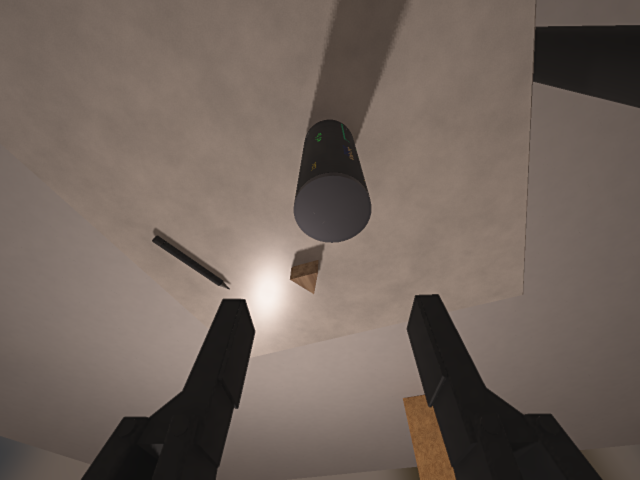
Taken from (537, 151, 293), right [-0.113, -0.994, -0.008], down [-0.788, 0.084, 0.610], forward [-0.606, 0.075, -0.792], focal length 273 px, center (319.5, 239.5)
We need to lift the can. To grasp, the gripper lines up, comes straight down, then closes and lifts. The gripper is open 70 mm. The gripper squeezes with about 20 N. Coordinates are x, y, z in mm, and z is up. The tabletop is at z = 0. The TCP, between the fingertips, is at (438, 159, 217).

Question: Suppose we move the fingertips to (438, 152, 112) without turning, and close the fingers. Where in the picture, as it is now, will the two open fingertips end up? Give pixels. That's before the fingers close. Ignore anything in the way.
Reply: (288, 197) and (382, 194)

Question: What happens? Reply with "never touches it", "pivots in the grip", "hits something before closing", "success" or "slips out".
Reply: success

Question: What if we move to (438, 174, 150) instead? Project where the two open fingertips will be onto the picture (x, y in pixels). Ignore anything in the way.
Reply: (249, 230) and (358, 227)

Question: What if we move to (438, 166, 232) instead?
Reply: (225, 347) and (400, 344)

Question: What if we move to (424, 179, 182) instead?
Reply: (235, 282) and (356, 279)

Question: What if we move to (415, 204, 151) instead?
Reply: (215, 261) and (315, 258)

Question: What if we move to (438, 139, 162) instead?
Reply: (302, 236) and (420, 233)

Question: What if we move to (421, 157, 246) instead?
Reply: (251, 399) and (429, 398)

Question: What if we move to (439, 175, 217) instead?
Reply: (213, 316) and (371, 313)

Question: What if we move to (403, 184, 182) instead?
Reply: (238, 305) and (349, 303)
